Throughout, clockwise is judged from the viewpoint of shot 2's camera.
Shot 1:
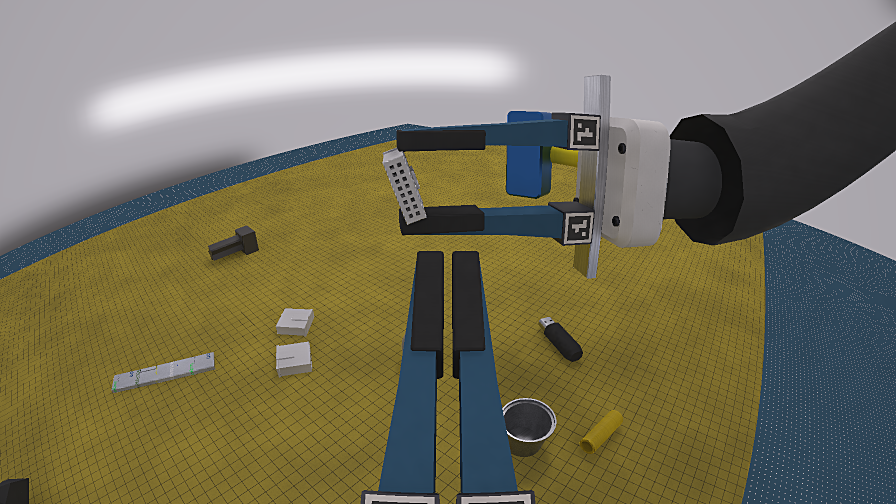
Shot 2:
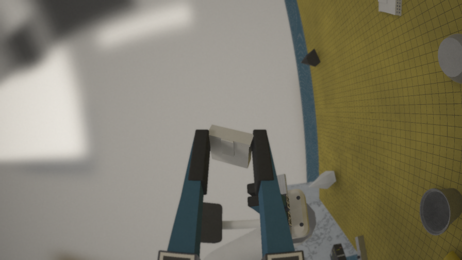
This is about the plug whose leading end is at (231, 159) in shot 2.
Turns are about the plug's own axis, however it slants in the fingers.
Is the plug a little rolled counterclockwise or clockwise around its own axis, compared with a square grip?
Clockwise
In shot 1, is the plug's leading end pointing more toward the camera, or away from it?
Toward
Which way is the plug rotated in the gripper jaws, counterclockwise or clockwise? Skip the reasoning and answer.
Clockwise
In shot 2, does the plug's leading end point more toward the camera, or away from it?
Away
